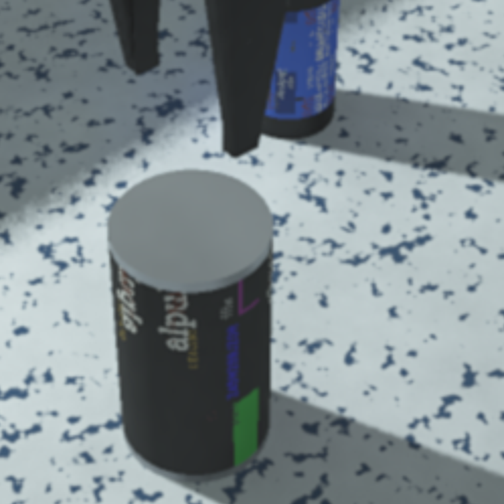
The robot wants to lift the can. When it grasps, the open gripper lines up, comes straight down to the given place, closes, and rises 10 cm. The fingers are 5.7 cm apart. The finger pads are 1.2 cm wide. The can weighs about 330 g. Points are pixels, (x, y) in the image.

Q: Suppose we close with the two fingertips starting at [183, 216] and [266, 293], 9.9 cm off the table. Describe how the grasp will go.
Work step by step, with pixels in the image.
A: Way in: a finger hits the can at [170, 180].
Answer: A finger hits the can on the way in.
